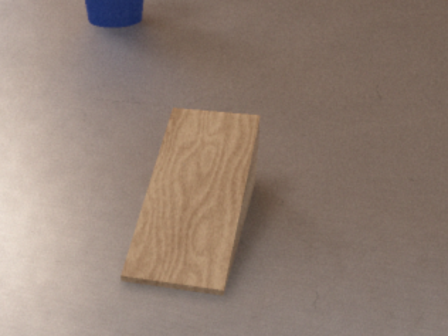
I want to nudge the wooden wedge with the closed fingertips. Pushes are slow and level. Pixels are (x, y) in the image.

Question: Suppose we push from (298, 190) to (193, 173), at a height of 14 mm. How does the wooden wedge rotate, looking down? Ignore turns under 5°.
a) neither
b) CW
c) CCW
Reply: c
